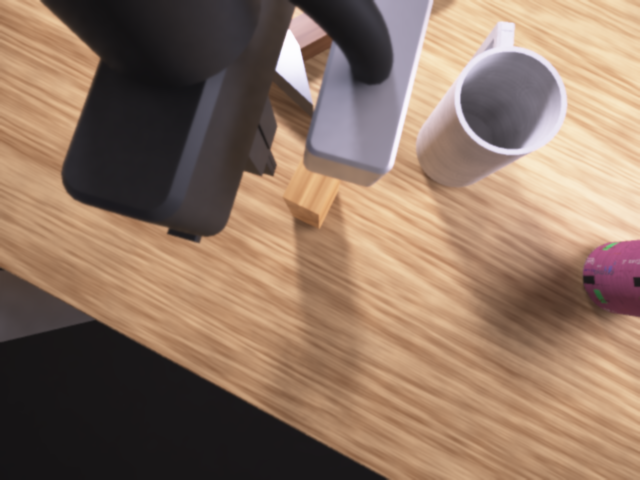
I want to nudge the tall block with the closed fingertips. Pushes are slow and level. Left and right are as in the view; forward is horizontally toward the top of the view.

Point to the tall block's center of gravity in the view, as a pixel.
(314, 192)
